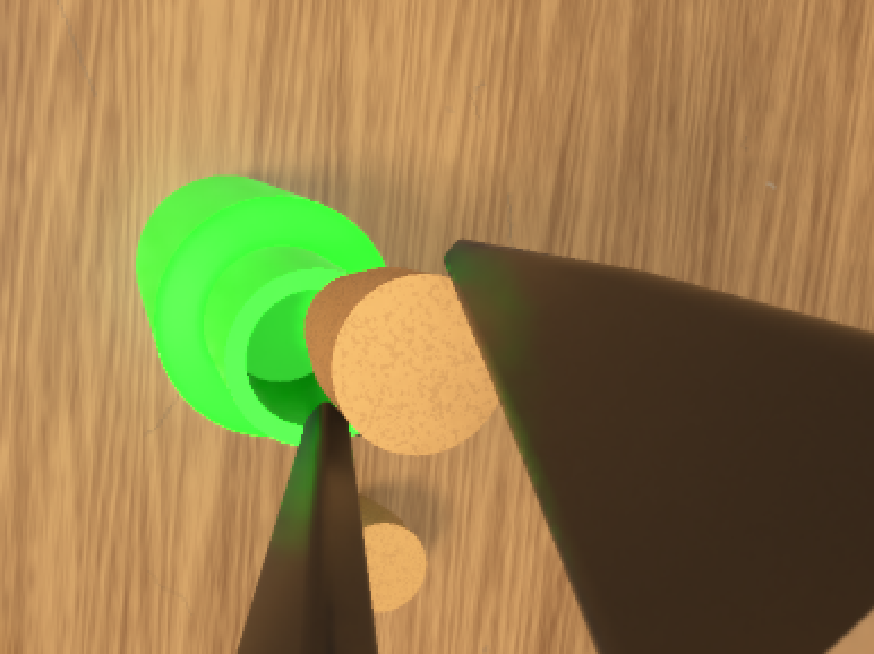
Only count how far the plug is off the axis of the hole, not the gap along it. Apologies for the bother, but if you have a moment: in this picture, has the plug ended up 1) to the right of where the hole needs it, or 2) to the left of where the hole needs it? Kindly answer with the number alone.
1
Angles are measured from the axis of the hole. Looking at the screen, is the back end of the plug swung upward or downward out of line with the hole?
upward
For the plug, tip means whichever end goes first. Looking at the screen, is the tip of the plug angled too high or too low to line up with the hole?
Too low
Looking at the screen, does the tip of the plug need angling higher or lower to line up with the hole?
Higher
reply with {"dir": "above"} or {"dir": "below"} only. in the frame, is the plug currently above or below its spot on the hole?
{"dir": "above"}
